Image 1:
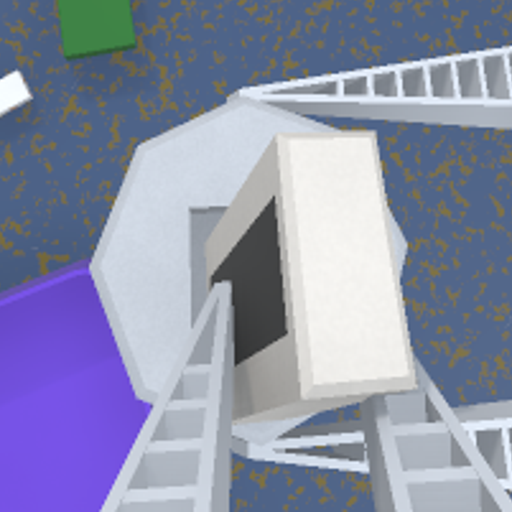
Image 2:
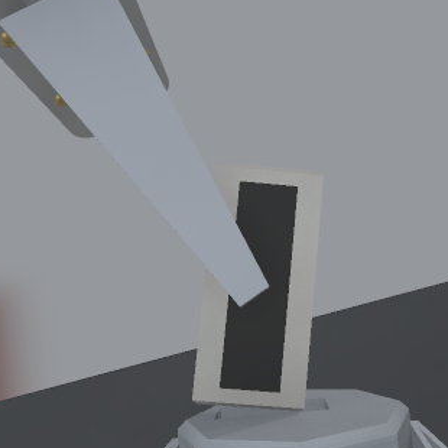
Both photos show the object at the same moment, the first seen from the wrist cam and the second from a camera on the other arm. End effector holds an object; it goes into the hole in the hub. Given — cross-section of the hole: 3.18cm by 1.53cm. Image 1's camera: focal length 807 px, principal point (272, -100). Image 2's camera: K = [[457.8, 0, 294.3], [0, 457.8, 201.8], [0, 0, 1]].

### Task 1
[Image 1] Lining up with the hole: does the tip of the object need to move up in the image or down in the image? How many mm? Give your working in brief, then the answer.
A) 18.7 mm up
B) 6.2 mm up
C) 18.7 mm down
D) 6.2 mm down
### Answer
Tip at (244, 328), hole at (230, 291)
Gap along the axis ≈ 3.1 mm
Pushed straight in, it lands at (243, 327)
Its miss has a component of 35.8 px down in the image
Scale that way ≈ 5.75 px/mm
Offset = 35.8 / 5.75 = 6.2 mm
Answer: B
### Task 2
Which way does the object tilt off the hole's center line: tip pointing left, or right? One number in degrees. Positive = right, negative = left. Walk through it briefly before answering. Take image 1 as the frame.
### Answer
Tip at (244, 328)
50 mm back along its center line: (310, 276)
If it were straight, that would be at (268, 342)
The difference has a component of 43.5 px right
At about 7.22 px/mm, that's 43.5 / 7.22 = 6.0 mm
Its rear end leans asin(6.0 / 50) = 7° that way, so its tip points left
Answer: -7
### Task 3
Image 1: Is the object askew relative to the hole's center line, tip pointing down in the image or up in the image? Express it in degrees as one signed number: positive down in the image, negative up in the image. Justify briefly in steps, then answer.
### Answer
Tip at (244, 328)
50 mm back along its center line: (310, 276)
If it were straight, that would be at (268, 342)
The difference has a component of 66.2 px up in the image
At about 8.15 px/mm, that's 66.2 / 8.15 = 8.1 mm
Its rear end leans asin(8.1 / 50) = 9° that way, so its tip points down in the image
Answer: 9
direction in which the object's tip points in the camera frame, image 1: [-0.21, 0.57, 0.80]
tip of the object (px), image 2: (249, 400)
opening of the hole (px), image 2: (272, 408)
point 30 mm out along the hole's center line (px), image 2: (266, 302)
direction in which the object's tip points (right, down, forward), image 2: [-0.09, 0.99, -0.08]
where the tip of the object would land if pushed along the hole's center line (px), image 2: (250, 411)
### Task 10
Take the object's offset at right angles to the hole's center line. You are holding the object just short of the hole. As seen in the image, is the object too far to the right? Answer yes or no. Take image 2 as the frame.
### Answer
No
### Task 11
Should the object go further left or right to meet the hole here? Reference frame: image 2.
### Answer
right
